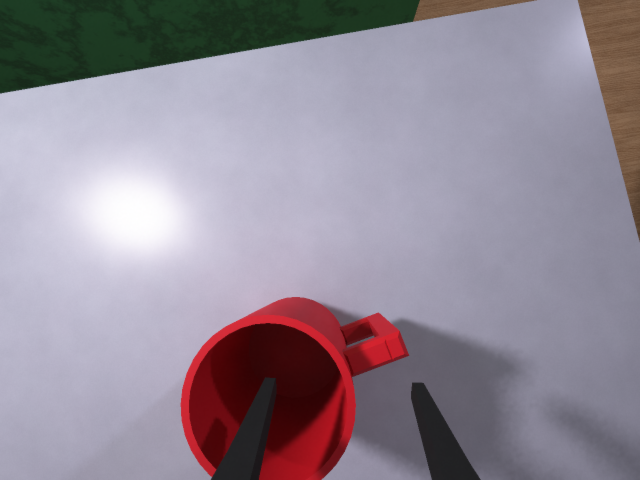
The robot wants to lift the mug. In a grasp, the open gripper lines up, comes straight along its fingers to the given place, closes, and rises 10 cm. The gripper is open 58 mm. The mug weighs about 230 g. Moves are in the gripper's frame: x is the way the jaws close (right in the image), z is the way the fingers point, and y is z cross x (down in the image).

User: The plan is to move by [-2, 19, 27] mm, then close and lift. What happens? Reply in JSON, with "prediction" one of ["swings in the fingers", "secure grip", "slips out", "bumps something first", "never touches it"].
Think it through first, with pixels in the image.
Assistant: Open fingertips: [282, 375] and [392, 378]
Their height above the table: 67 mm
Way in: clear.
The fingers overlap it by 43 mm from their tips.
Width at the pads: 13 mm
Once gripped, the pads press on it about 15° from head-on.
Weight: about 230 g
Center of mass: [296, 361]
The pads can hold that.
Answer: {"prediction": "secure grip"}
